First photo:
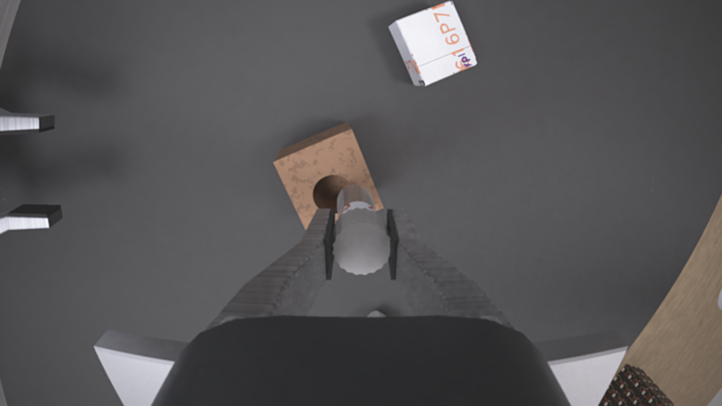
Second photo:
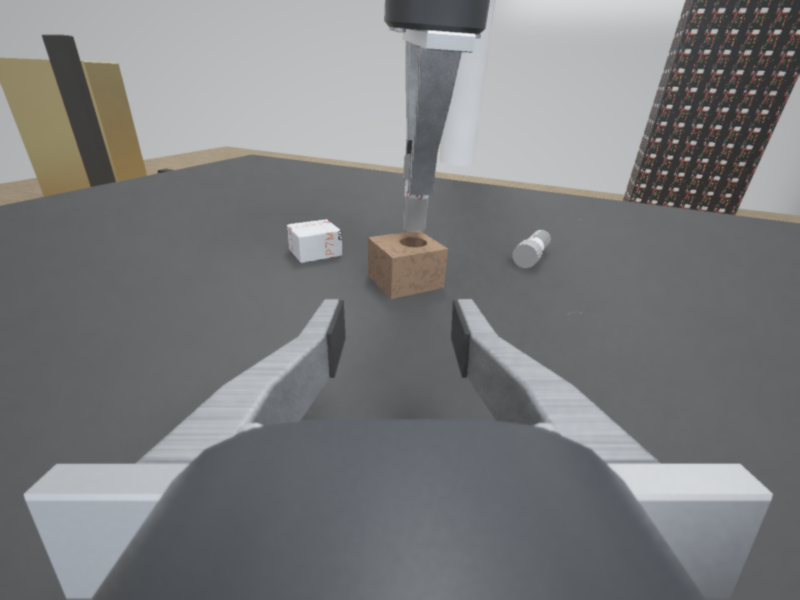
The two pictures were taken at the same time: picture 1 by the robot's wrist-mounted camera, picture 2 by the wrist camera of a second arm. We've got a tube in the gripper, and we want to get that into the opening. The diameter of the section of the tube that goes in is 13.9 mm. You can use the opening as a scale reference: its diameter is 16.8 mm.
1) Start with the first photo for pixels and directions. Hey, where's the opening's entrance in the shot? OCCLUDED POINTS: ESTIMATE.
(333, 194)
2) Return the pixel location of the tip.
(354, 200)
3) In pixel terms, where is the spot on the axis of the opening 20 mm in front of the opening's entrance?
(334, 211)
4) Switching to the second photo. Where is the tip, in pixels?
(413, 229)
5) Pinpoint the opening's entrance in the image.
(413, 242)
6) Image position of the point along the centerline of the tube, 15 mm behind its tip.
(415, 206)
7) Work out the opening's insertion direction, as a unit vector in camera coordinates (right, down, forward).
[-0.04, 0.88, 0.47]
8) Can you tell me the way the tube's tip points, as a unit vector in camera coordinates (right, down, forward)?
[-0.06, 0.86, 0.50]
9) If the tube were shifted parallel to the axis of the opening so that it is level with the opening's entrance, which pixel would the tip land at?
(413, 237)
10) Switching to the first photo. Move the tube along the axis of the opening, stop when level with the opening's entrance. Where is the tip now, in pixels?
(353, 196)
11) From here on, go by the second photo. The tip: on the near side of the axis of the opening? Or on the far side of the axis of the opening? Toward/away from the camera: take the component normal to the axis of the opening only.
far side
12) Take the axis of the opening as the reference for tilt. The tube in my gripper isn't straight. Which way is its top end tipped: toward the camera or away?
Toward the camera.
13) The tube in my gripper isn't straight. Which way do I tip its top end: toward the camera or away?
Away from the camera.
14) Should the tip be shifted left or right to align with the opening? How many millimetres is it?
0 mm
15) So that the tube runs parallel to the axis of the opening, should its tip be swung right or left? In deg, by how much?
right, 1°
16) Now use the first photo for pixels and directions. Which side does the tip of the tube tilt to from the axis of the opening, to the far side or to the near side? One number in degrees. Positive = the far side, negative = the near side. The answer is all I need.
-1
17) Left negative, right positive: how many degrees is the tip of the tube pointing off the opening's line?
2°
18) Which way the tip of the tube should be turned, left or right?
It should be turned to the left.
